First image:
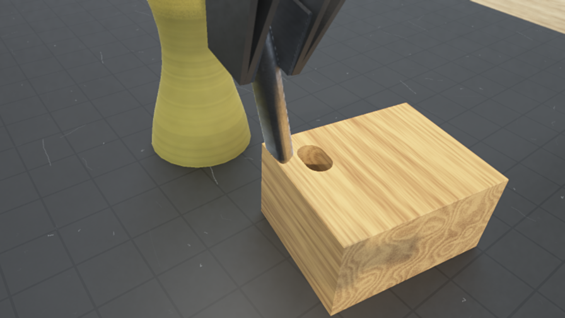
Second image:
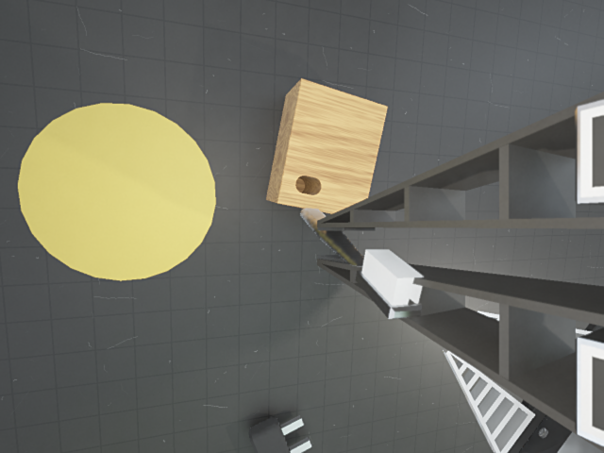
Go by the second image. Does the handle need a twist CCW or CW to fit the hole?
It needs a 10° twist CW.

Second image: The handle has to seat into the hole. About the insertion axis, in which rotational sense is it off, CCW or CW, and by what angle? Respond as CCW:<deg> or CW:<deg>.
CCW:10

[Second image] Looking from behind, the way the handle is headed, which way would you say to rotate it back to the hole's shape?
Clockwise.

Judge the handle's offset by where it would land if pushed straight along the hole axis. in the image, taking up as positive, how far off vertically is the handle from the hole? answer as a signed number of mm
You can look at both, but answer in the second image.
-16 mm

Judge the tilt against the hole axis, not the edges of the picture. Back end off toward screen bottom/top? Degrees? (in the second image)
Toward screen bottom, 12°
